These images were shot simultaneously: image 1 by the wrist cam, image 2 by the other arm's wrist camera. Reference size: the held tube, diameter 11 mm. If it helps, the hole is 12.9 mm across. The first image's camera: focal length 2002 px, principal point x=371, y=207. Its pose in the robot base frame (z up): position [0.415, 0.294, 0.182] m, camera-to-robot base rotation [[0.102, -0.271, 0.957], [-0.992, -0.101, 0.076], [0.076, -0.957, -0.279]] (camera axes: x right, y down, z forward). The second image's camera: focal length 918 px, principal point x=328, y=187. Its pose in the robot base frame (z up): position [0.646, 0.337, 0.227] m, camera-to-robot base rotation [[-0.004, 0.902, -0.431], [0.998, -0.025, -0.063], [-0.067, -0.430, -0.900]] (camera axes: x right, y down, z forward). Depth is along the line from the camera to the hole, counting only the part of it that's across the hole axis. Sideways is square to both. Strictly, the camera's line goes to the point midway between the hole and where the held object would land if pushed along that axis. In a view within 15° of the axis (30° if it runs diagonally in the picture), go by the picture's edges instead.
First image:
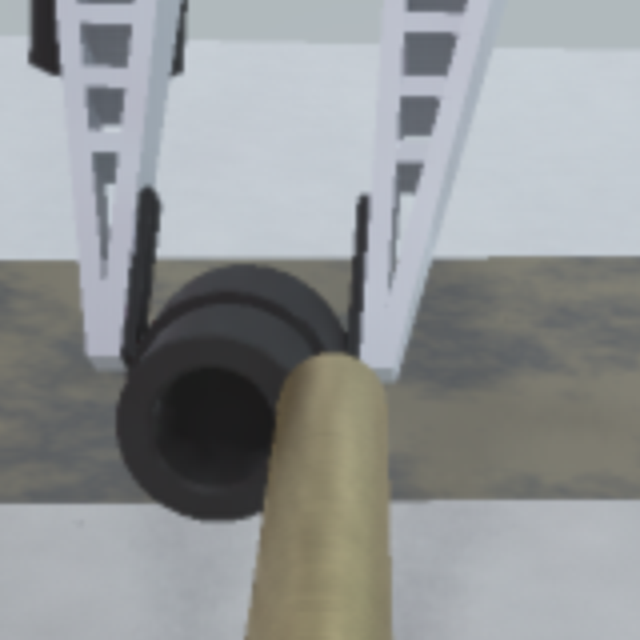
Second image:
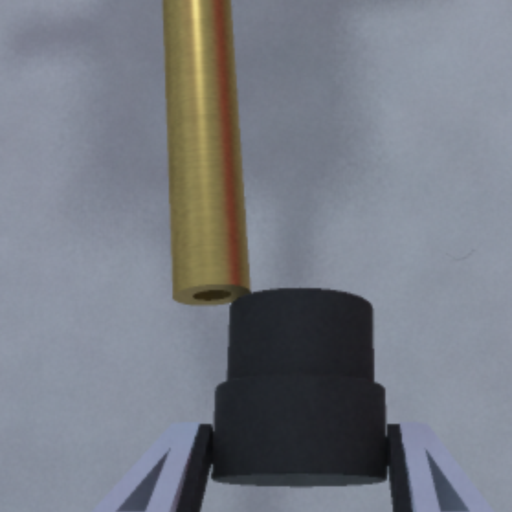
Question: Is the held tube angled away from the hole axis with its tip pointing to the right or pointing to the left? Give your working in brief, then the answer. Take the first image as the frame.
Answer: Tip at x=333, y=405
50 mm back along its center line: x=321, y=604
If it were straight, that would be at x=258, y=601
The difference has a component of 57.6 px to the right
At about 12.92 px/mm, that's 57.6 / 12.92 = 4.5 mm
Its rear end leans asin(4.5 / 50) = 5° that way, so its tip points to the left
Answer: Left
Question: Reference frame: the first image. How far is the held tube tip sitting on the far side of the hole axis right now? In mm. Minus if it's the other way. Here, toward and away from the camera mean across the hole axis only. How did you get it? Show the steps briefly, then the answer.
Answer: The first image: tip at x=333, y=405, hole at x=212, y=429
The second image: tip at x=212, y=295, hole at x=301, y=306
Let g be the gap along the axis, d the offset away from the first image's camera, and s the offset to the right in the first image
s ≈ 10.1 mm
In the first image it looks -8.0 mm out along the axis: 0.36 g + 0.93 d - 0.06 s = -8.0
In the second image it looks 1.4 mm out along the axis: 0.97 g - 0.23 d - 0.11 s = 1.4
Solving: g = 0.6 mm, d = -8.2 mm
Answer: -8.2
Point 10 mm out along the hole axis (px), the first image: x=195, y=462
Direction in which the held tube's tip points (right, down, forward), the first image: [0.00, -0.21, 0.98]
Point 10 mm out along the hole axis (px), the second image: x=302, y=240
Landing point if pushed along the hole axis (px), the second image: x=211, y=300
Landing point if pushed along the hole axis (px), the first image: x=333, y=403
